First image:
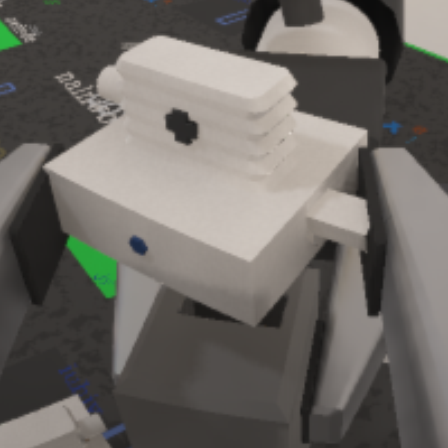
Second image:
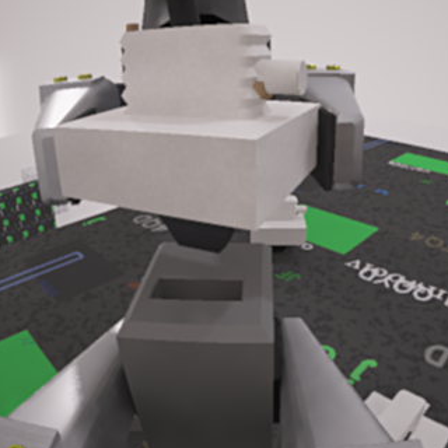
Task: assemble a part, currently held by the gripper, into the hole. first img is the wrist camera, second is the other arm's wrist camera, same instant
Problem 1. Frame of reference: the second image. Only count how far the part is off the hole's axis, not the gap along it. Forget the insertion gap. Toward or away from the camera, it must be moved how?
Toward the camera
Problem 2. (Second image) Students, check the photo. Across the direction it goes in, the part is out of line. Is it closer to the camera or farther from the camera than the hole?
Farther
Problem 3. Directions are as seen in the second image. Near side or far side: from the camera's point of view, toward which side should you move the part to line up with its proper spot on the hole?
Near side
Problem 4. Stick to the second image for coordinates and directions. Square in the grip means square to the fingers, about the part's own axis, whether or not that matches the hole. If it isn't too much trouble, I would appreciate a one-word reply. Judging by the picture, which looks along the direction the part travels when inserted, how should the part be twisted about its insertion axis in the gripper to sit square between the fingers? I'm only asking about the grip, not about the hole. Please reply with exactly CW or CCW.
CCW
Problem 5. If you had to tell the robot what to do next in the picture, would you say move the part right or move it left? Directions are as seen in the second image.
I'd say move it left.
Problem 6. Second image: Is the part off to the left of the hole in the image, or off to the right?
It's off to the right.
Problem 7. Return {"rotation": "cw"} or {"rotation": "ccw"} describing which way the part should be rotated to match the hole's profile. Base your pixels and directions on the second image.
{"rotation": "ccw"}
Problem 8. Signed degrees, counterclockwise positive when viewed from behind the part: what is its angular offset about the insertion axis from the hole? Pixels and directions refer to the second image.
-20.7
